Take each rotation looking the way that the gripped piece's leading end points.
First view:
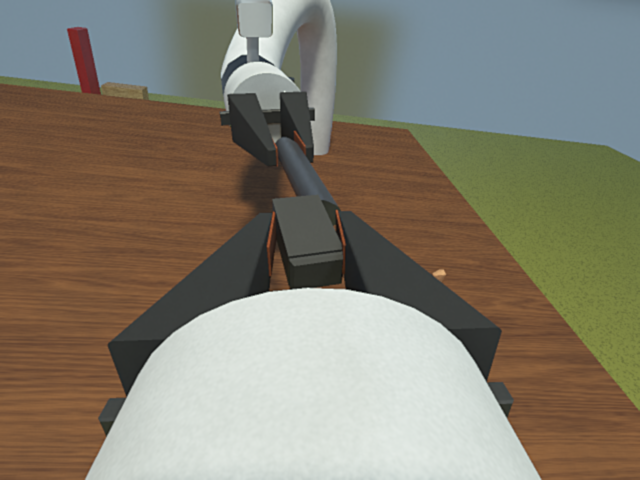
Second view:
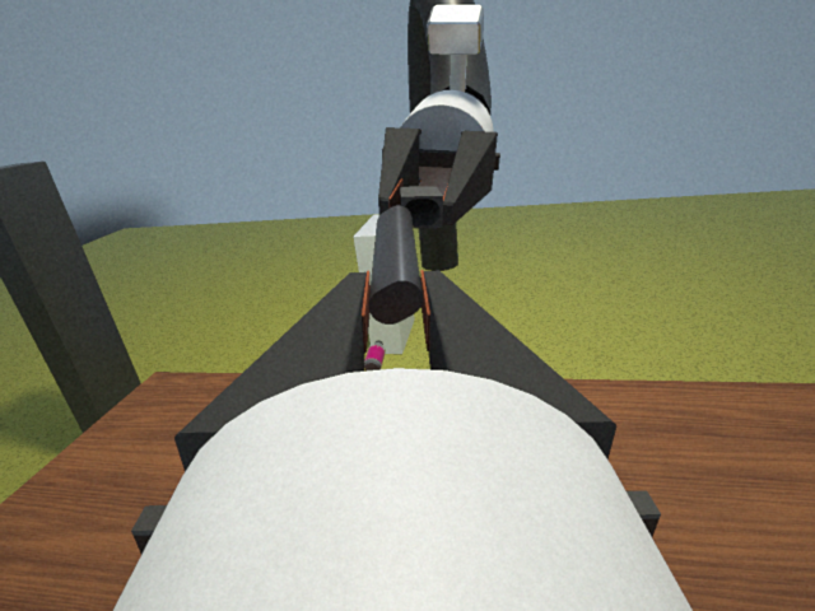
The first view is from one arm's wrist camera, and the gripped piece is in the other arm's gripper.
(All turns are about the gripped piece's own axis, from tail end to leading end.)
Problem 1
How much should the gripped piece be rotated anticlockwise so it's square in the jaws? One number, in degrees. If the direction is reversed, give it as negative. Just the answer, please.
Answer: -30.7

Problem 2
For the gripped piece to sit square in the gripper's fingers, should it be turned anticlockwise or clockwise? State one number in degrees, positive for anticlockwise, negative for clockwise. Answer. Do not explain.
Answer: -30.7

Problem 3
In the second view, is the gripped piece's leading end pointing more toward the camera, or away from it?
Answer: Away
